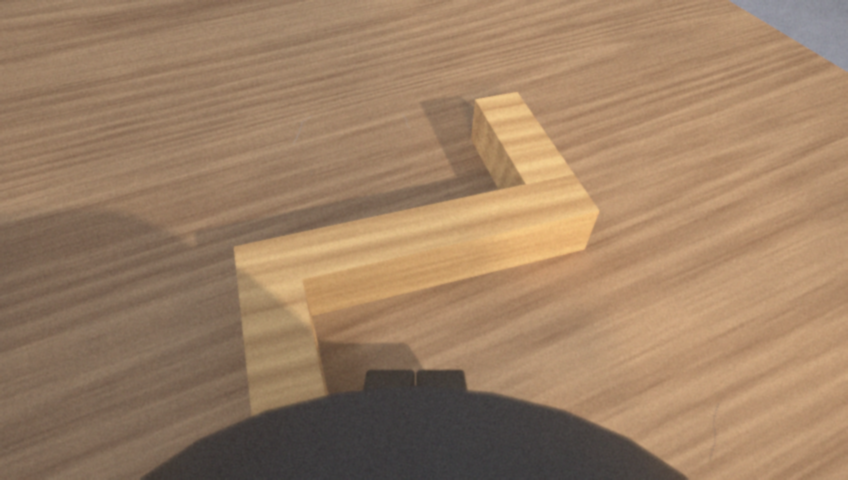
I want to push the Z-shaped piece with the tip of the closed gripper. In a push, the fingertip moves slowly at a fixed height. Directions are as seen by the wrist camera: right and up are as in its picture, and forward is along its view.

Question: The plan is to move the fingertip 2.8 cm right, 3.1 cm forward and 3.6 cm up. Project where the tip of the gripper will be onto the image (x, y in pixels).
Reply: (519, 219)

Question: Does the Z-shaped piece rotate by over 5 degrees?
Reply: Yes.

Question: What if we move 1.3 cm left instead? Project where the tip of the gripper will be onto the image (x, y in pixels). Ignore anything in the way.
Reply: (354, 383)

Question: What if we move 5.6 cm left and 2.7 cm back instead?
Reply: (73, 426)
